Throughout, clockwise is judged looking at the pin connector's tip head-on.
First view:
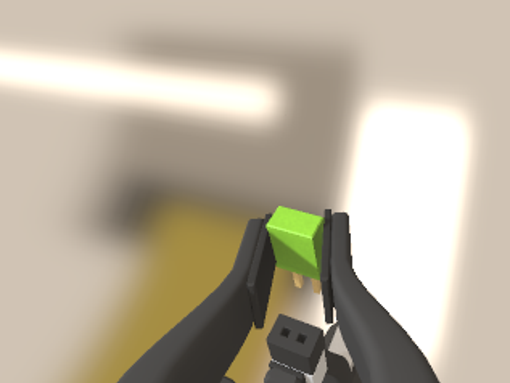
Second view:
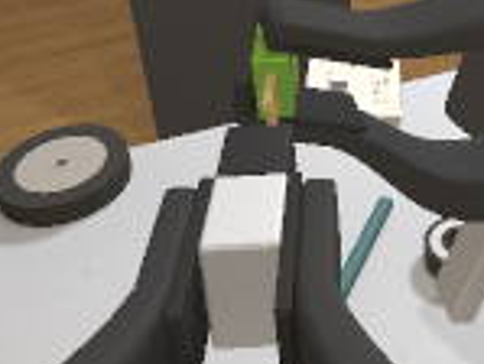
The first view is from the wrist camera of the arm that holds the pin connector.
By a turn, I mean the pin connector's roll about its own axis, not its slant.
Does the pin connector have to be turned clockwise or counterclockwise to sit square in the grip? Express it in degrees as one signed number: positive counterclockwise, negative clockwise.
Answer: -23
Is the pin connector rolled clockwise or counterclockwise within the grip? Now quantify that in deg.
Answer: Counterclockwise, 23°
